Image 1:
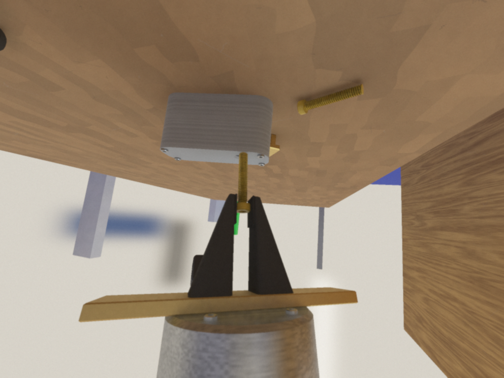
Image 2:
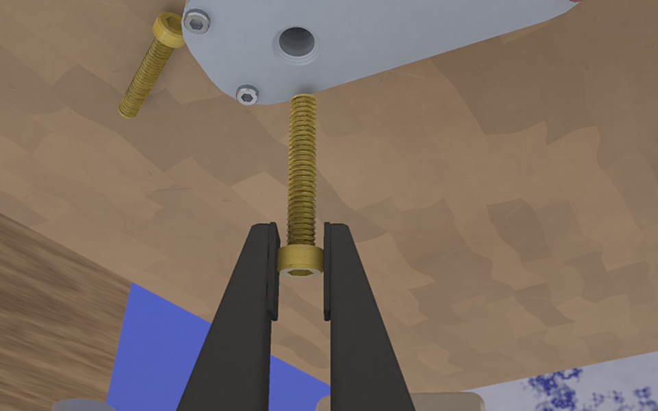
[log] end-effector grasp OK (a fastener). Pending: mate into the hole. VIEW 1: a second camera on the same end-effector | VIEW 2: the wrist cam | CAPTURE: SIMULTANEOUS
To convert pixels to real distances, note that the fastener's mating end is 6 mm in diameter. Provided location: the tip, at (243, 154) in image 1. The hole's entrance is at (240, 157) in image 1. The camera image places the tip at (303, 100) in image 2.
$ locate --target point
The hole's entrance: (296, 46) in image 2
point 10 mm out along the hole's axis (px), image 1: (239, 170)
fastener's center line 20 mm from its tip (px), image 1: (242, 181)
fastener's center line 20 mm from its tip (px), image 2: (302, 182)
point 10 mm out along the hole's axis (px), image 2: (295, 79)
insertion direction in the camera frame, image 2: [-0.01, -0.80, 0.59]
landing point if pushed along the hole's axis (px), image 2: (303, 94)
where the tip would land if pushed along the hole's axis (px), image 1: (243, 151)

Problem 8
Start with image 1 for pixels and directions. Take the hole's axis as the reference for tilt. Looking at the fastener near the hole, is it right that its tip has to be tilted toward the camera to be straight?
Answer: Yes

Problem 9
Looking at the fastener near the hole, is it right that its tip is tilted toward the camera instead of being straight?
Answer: No

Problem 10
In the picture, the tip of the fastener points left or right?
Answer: left

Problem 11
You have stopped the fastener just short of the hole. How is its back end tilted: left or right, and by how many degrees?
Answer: Right, 3.8°

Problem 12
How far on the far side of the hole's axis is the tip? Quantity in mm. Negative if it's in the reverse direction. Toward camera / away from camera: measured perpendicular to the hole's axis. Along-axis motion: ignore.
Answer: -13

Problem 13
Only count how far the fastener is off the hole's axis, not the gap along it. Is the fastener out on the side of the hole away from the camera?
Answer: No

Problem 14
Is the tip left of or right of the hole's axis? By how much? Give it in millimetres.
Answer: 2 mm right

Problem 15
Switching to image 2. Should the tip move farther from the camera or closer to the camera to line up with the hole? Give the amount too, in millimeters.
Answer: 13 mm closer

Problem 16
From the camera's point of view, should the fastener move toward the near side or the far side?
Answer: Toward the near side.
